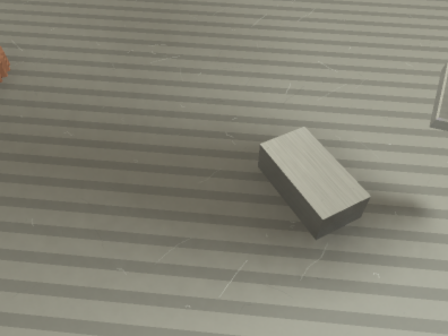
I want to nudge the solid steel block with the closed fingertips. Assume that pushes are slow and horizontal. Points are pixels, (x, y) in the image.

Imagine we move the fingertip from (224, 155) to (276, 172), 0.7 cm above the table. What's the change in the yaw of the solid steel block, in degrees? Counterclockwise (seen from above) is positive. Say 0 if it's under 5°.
-12
